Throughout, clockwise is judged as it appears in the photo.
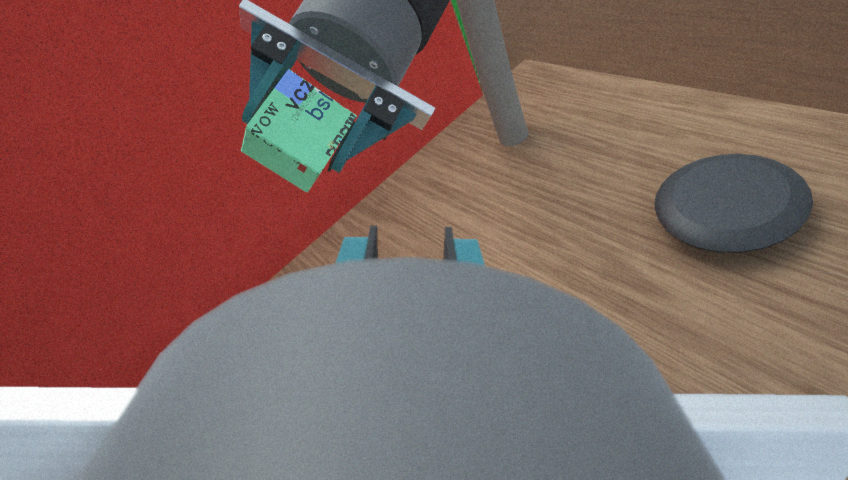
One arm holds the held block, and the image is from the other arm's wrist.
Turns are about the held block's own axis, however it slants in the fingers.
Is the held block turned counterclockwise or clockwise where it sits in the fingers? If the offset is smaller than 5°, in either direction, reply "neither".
clockwise
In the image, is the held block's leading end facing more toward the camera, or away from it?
toward
